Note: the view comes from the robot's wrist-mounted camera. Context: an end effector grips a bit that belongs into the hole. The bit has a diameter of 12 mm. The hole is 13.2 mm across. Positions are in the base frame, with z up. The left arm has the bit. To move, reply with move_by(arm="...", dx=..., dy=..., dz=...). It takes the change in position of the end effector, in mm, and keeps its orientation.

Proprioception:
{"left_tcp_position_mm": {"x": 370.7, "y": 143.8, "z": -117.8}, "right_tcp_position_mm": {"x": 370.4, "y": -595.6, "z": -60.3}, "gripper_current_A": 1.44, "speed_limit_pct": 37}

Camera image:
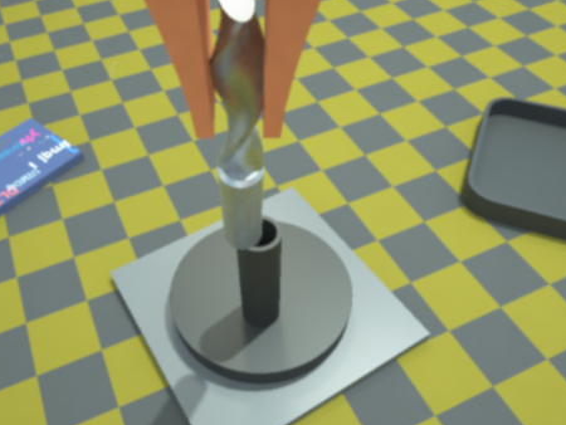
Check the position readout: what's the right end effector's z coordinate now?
-60.3 mm
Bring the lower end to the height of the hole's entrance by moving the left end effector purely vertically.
move_by(arm="left", dx=0.0, dy=0.0, dz=-8.4)
